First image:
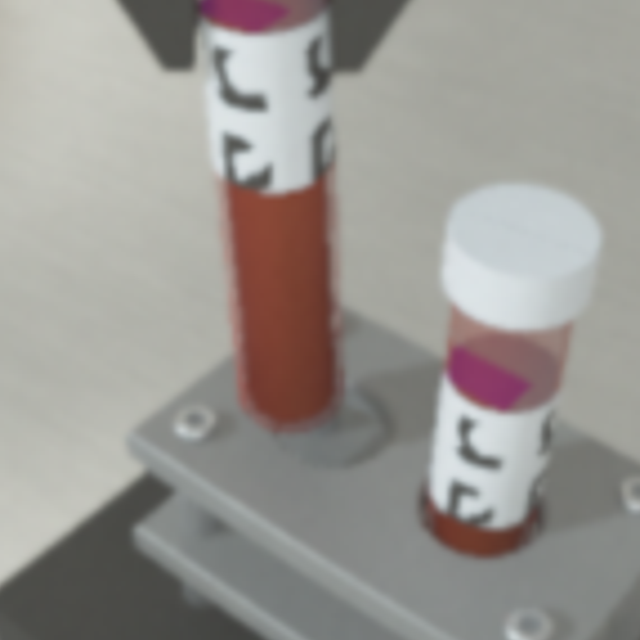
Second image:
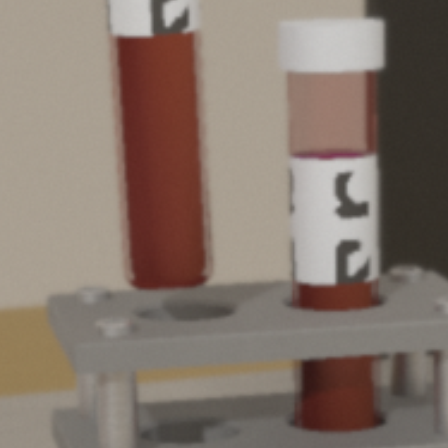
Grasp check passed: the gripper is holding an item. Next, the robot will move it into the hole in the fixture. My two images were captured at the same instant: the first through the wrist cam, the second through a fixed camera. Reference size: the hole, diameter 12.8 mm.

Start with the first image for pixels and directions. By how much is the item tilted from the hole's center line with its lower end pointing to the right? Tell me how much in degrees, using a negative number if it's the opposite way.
4

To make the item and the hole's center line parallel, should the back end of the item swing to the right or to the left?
Right

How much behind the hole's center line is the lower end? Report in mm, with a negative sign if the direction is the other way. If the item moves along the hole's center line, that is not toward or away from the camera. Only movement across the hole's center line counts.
-1.5

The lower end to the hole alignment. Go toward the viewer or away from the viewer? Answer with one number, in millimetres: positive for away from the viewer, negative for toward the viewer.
1.5

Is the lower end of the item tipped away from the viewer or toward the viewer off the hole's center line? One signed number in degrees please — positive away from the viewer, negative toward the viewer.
1

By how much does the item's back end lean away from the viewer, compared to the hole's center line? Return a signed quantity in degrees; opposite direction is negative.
-1
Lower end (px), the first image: [292, 399]
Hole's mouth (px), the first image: [334, 421]
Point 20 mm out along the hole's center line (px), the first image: [341, 279]
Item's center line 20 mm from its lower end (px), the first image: [281, 254]
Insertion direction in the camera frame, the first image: [-0.02, 0.83, 0.56]
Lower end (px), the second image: [169, 281]
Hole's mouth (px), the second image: [186, 310]
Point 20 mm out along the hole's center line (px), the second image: [182, 154]
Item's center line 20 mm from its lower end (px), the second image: [160, 124]
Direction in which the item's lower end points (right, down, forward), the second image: [0.05, 0.98, 0.21]
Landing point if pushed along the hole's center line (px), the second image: [170, 317]
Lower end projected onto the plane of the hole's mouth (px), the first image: [291, 430]

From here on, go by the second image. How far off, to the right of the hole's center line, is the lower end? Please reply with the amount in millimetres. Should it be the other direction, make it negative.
-2.1
